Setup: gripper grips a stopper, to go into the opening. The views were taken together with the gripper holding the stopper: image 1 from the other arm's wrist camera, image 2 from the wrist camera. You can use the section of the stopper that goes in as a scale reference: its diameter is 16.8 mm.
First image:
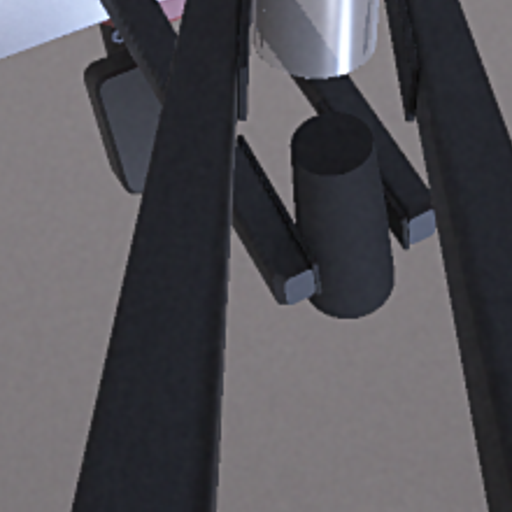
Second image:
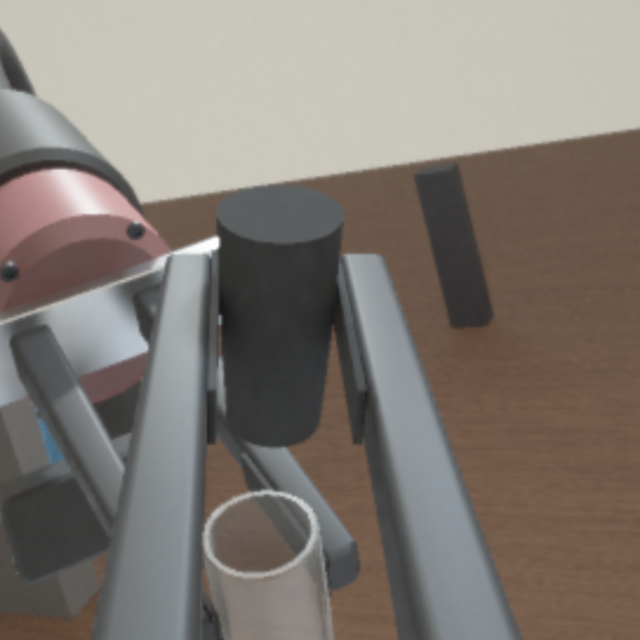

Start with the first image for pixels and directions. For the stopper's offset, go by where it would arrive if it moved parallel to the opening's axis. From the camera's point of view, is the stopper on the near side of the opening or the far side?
The far side.
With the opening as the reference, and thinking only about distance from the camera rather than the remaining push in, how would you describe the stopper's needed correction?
Closer to the camera
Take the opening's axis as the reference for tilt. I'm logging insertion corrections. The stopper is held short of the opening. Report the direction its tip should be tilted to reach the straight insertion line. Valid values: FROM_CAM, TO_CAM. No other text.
FROM_CAM
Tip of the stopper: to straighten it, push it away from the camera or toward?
Away
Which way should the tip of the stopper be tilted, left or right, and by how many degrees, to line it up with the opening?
Right, 7 degrees
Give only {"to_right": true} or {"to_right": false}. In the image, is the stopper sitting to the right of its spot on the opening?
{"to_right": true}
